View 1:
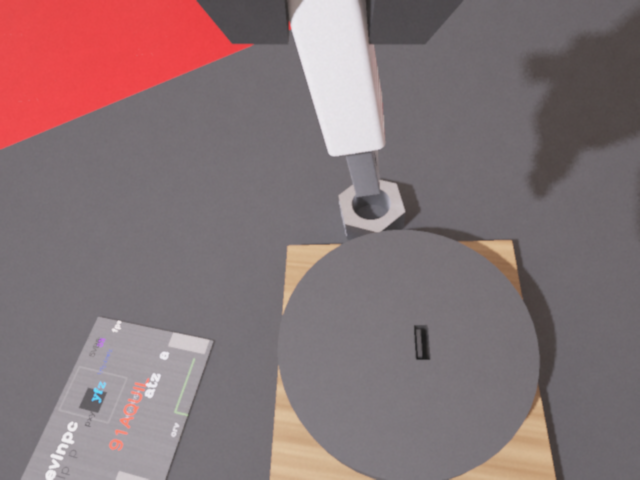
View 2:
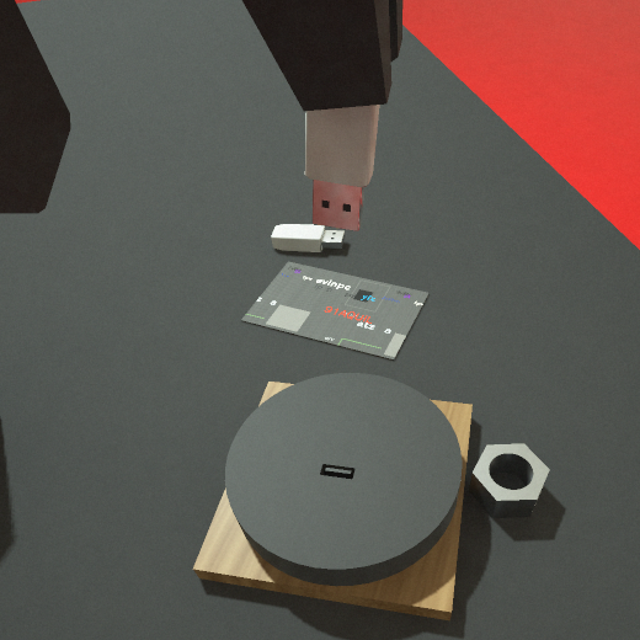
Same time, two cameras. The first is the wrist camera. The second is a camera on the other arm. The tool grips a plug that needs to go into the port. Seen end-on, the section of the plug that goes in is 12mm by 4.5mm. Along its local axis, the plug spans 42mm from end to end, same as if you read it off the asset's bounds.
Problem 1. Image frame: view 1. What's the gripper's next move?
Tilt the plug's tail end 8° right and 6° closer to the camera, pivoting on its lower end. Move the plug 16.6 mm right and 2.2 mm closer to the camera. Then push it straight in.
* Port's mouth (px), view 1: [422, 342]
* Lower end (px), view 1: [367, 172]
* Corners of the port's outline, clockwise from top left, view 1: [413, 324], [427, 324], [430, 360], [415, 360]
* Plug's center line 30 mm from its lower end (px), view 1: [334, 27]
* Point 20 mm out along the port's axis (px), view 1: [426, 321]
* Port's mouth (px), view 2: [337, 471]
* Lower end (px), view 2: [336, 224]
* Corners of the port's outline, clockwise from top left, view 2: [322, 463], [355, 468], [352, 479], [319, 474]
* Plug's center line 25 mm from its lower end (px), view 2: [342, 116]
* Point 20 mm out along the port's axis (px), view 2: [332, 438]
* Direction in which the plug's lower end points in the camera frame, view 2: [-0.10, 0.68, 0.72]
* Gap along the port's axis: 90.4 mm
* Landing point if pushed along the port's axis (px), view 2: [357, 438]
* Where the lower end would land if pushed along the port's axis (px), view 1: [374, 330]
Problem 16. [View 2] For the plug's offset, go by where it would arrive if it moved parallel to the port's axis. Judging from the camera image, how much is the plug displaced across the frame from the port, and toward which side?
9.1 mm toward the right
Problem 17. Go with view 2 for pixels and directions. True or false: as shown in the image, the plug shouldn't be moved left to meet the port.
False
